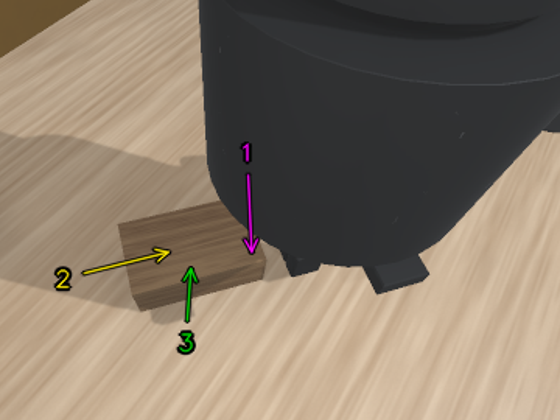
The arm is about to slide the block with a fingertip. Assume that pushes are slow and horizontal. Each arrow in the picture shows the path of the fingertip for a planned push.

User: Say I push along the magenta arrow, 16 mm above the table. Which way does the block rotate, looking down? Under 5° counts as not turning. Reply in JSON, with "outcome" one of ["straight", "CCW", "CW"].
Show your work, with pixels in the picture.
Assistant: The push goes from (248, 174) to (251, 251).
In the picture, it goes mostly down.
The center of mass is at (192, 252). Projected to the push's height, it's at (191, 246).
The push's line passes right of the center of mass.
Pushing down, right of the center of mass, turns it clockwise.
Answer: {"outcome": "CW"}
